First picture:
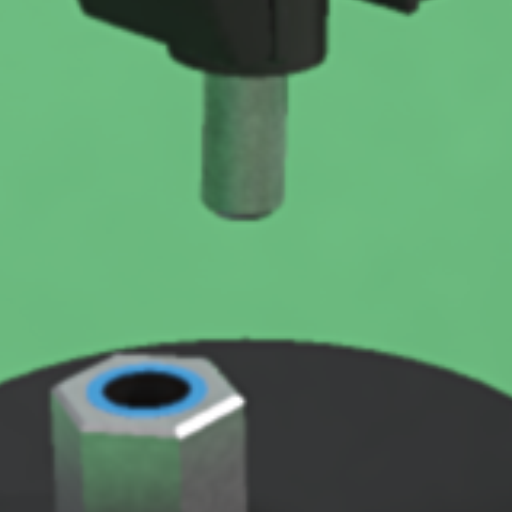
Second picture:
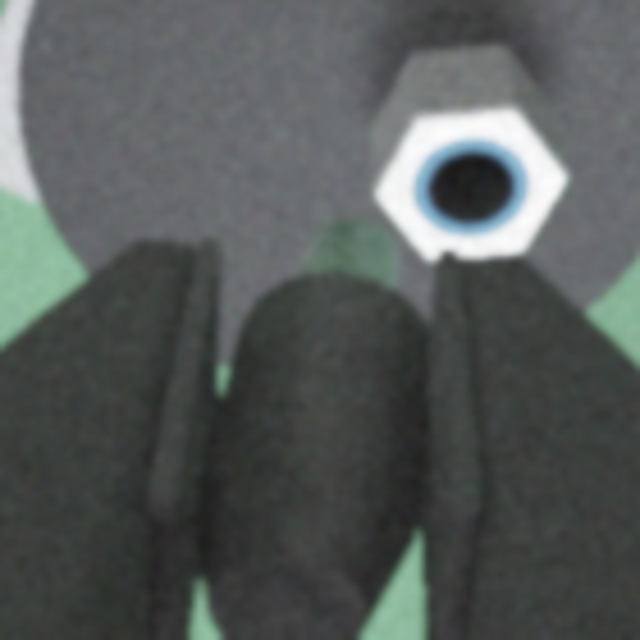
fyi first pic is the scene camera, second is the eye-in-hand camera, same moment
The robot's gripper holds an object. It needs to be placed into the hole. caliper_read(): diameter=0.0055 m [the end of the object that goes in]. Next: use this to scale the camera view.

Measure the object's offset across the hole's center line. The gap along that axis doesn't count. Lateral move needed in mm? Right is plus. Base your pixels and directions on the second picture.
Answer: 7.4 mm
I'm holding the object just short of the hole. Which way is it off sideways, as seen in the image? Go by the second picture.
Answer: Left.
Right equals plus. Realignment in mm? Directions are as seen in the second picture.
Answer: 7.4 mm
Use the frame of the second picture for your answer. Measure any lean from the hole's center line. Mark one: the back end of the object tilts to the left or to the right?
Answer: left
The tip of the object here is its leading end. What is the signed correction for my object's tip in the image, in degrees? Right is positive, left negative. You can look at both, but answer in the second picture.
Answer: -4°
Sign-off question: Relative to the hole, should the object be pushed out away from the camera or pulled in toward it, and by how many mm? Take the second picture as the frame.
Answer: Out away from the camera, 2.1 mm
